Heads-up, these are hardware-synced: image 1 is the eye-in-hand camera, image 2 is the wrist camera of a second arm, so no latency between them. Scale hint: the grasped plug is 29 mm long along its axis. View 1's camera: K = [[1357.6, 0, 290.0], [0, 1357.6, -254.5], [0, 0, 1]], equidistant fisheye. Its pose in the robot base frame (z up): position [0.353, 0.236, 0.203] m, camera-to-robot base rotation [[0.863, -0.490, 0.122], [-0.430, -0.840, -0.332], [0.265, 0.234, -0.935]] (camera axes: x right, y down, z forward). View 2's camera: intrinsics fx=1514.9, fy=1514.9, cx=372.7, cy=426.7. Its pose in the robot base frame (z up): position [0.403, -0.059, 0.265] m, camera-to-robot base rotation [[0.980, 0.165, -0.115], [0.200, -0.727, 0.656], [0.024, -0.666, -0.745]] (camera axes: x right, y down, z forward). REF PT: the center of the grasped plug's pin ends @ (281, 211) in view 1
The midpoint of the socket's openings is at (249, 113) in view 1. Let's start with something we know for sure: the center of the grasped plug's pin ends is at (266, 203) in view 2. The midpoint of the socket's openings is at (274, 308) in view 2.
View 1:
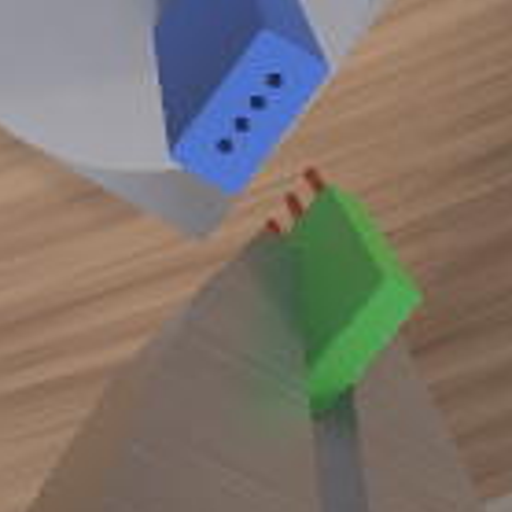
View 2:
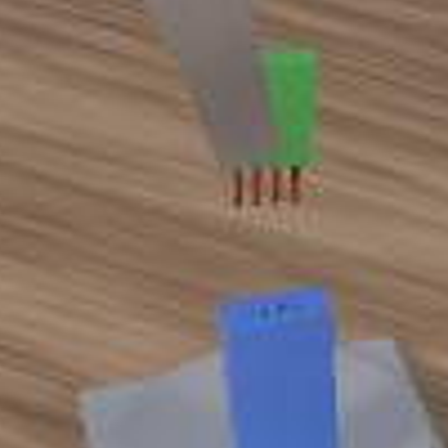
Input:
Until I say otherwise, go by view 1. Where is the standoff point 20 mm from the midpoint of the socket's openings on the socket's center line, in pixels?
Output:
(270, 187)
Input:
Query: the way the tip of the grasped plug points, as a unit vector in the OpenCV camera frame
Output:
[-0.22, -0.11, 0.97]
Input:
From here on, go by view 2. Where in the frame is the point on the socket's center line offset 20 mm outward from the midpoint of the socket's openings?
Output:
(268, 219)
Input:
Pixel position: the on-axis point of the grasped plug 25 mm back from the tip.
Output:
(269, 79)
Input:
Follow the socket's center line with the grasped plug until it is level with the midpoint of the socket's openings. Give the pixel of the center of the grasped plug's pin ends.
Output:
(273, 311)
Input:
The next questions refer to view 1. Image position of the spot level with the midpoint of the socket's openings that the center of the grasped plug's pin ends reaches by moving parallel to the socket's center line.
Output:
(254, 119)
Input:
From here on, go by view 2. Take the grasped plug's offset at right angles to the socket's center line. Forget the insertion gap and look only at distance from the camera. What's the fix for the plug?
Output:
Move it away from the camera.
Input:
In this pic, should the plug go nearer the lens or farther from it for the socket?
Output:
Farther
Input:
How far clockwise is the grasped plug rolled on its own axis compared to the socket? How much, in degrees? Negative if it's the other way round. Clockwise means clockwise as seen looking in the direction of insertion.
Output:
1.7
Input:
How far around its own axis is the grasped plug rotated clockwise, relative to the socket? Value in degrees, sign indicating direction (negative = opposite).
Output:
1.7
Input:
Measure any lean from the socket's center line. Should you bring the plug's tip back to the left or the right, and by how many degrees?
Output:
The right, 4.6°
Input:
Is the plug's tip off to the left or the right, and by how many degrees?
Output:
The left, 4.6°
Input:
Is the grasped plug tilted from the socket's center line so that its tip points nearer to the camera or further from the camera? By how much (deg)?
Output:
further, 1.3 degrees
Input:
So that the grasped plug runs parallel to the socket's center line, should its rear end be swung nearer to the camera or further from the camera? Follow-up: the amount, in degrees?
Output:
further, 1.3 degrees
